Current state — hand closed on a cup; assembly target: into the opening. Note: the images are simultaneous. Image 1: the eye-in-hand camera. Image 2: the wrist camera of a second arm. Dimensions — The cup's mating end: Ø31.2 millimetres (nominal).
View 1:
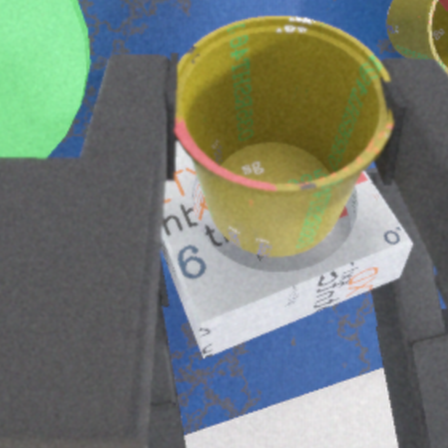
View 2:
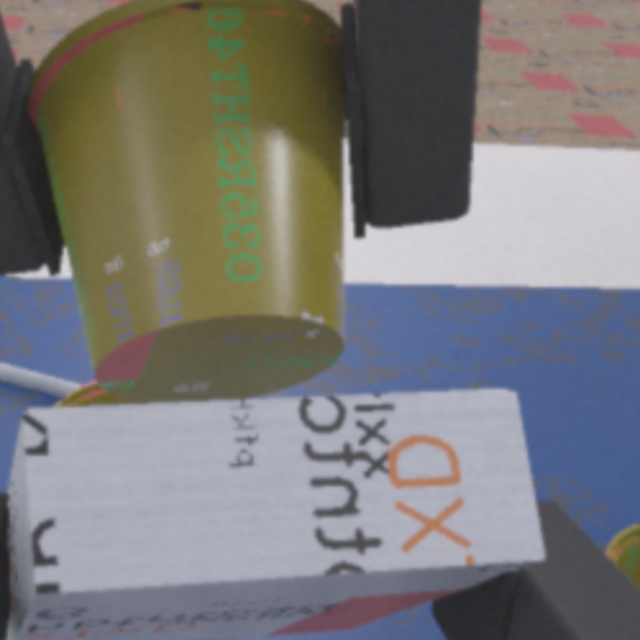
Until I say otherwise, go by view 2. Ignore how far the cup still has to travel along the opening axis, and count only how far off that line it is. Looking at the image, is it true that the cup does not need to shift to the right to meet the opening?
No

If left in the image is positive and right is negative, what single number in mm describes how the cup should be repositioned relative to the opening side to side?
-2 mm

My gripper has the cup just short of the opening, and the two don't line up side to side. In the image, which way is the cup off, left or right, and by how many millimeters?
Left, 2 mm

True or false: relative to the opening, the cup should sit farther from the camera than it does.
True

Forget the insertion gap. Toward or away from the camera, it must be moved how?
Away from the camera
